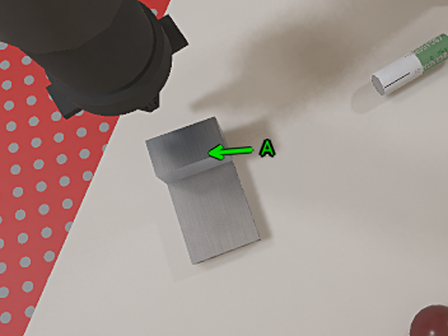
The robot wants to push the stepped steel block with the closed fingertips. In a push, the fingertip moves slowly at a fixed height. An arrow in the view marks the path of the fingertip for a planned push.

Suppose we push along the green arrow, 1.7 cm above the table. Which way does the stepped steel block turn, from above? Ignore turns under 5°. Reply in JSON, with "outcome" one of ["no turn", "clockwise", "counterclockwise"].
{"outcome": "counterclockwise"}
